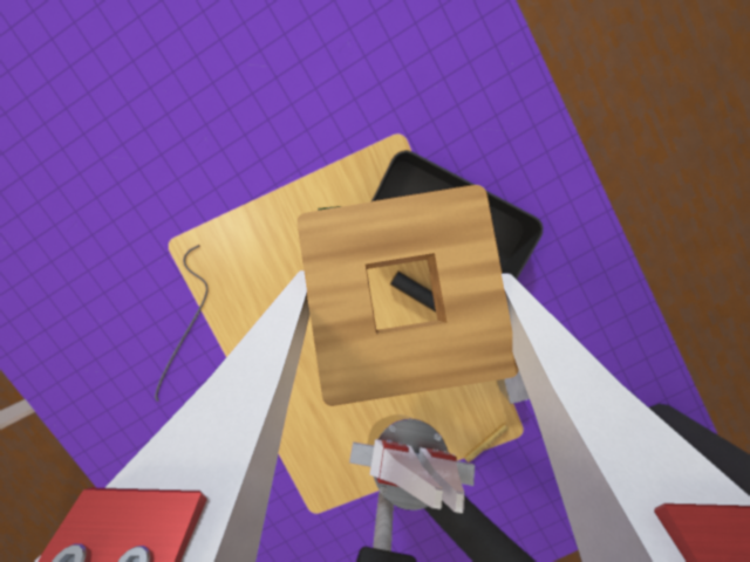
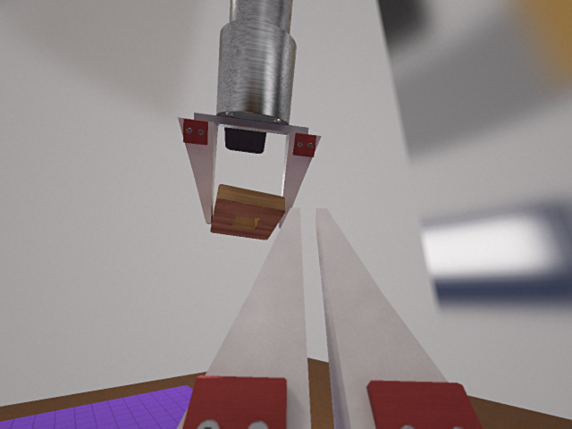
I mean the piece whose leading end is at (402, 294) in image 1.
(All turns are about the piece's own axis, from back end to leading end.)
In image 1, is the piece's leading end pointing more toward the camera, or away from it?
Away
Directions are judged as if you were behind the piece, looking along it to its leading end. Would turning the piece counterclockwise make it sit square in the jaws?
No
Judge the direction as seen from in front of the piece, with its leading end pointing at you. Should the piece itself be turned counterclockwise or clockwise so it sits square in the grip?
Counterclockwise
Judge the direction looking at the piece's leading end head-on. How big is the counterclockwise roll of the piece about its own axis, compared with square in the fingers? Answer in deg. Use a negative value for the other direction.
-10
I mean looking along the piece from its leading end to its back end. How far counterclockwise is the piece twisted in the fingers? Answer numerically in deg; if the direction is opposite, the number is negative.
-10
